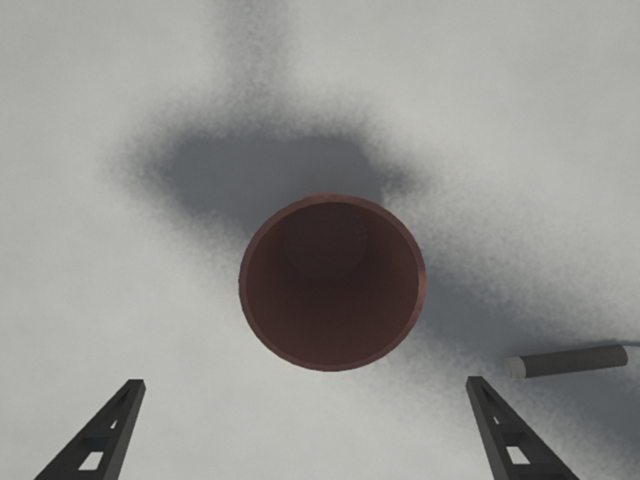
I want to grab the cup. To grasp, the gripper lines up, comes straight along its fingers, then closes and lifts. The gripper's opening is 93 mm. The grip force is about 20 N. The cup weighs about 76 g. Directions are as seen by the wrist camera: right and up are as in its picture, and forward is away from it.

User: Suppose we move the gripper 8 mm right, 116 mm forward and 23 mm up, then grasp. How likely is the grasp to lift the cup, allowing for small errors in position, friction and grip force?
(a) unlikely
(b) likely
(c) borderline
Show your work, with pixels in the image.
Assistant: Open fingertips: (241, 273) and (413, 273)
Their height above the table: 57 mm
Way in: clear.
The fingers overlap it by 38 mm from their tips.
Width at the pads: 81 mm
Once gripped, the pads press on it about 20° from head-on.
Weight: about 76 g
Center of mass: (328, 257)
The pads can hold that.
Answer: b

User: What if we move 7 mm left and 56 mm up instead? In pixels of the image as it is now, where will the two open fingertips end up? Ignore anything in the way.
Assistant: (120, 187) and (443, 188)

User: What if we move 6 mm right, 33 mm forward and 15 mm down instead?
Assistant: (197, 396) and (454, 394)

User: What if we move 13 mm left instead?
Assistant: (98, 383) and (421, 381)

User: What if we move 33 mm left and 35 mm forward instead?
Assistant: (90, 353) and (346, 351)

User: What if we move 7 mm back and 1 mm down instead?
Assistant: (134, 397) and (475, 394)

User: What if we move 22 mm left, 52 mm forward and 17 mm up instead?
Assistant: (138, 299) and (371, 298)

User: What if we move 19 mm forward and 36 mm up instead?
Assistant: (166, 255) and (448, 254)
